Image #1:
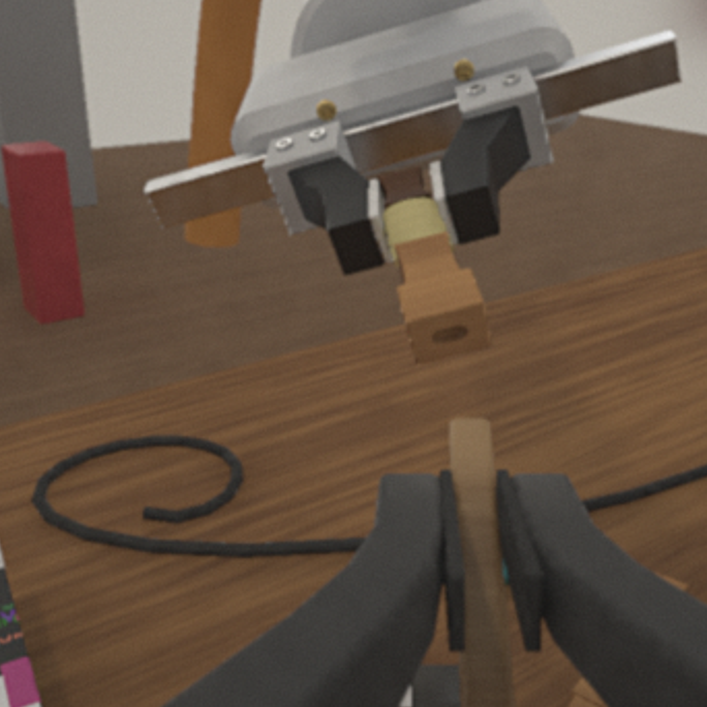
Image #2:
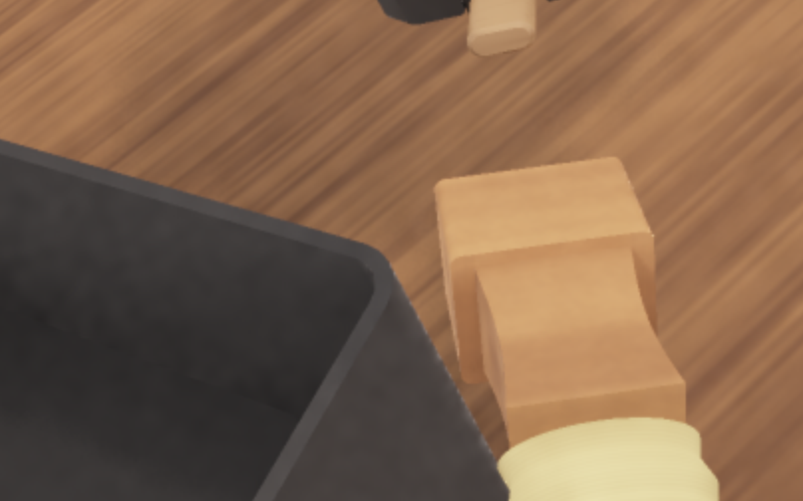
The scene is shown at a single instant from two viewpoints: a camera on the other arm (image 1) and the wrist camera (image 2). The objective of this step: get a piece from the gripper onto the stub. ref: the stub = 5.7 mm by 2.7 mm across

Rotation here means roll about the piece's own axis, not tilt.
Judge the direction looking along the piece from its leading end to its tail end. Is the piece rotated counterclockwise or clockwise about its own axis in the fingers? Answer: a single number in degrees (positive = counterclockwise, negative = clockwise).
-5
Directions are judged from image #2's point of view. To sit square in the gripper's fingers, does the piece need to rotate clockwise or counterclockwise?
Clockwise
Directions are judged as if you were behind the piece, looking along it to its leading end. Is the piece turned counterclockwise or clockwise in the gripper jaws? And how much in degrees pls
Counterclockwise, 5°
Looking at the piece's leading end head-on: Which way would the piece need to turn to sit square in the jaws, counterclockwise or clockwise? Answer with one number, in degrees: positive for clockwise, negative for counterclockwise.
-5
